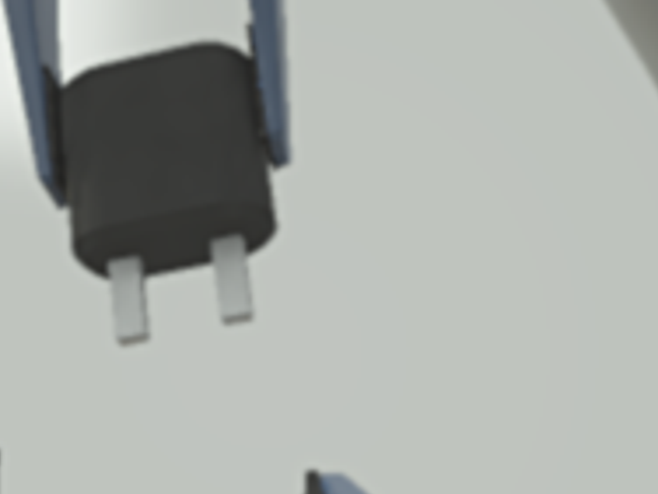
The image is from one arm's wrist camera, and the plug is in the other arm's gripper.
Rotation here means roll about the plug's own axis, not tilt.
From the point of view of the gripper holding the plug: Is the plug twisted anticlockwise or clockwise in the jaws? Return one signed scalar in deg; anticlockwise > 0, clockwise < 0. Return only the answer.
-2.9

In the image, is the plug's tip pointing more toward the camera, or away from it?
toward

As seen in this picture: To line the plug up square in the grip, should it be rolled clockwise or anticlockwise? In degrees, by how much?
2.9° clockwise
